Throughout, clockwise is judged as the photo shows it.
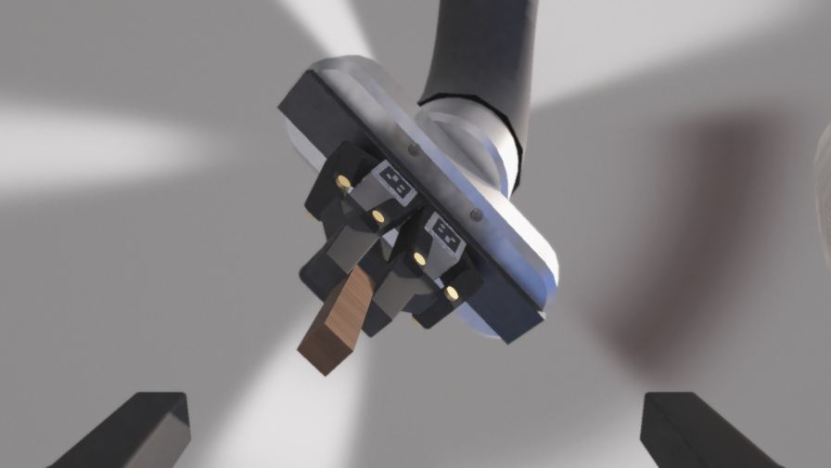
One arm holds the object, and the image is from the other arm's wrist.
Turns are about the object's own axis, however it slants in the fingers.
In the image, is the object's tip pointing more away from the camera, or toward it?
toward

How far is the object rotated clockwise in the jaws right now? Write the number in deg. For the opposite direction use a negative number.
0
